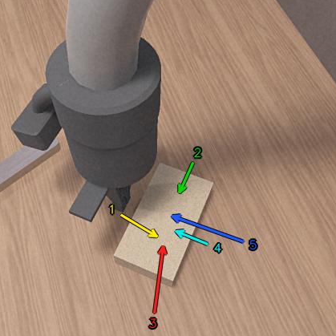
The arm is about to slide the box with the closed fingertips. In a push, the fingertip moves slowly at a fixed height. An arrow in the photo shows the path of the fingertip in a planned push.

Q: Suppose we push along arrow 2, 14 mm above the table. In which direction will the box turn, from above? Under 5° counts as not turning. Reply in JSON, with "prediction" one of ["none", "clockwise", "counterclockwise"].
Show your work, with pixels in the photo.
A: The push goes from (192, 163) to (179, 191).
In the photo, it goes mostly down.
The center of mass is at (165, 222).
The push's line passes through the center of mass.
Pushing down, through the center of mass, slides it with almost no turn.
Answer: {"prediction": "none"}
